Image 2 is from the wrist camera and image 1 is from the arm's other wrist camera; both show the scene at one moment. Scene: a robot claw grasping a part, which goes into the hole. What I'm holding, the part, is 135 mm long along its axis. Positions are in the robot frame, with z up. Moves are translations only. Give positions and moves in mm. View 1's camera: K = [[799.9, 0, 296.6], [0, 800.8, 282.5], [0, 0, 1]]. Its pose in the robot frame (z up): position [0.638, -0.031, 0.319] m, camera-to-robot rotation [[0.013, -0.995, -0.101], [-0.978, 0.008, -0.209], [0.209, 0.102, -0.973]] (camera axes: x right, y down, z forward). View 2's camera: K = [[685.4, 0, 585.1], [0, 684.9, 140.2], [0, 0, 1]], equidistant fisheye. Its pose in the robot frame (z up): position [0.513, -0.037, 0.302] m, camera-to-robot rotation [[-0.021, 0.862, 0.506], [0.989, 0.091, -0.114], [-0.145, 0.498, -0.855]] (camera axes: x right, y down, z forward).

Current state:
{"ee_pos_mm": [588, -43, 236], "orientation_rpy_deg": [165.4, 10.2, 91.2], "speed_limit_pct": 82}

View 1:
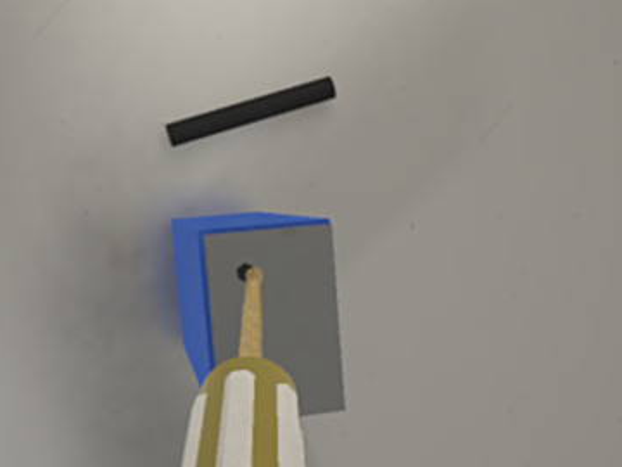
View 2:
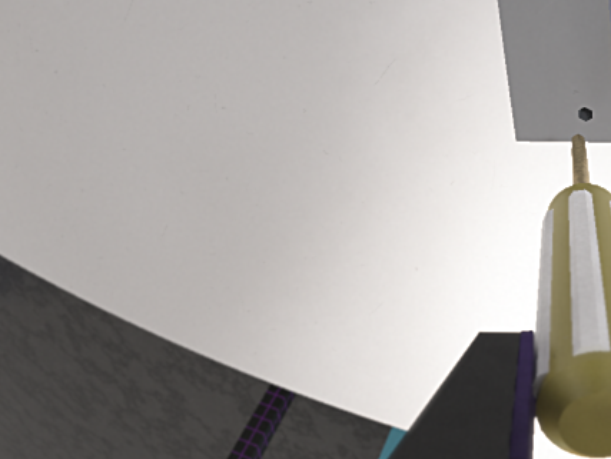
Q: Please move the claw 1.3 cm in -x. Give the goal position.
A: [575, -43, 236]
